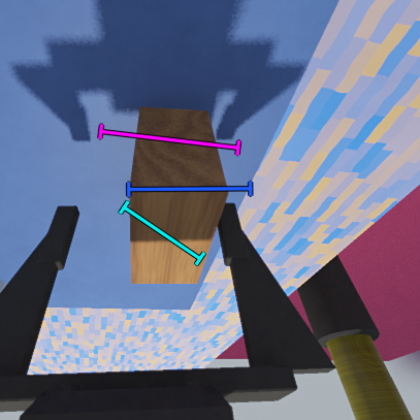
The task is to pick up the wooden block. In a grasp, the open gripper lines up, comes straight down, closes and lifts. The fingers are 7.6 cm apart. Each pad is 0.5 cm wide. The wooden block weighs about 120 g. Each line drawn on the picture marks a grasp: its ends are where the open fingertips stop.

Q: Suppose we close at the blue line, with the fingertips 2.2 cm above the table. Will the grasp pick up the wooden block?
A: Yes
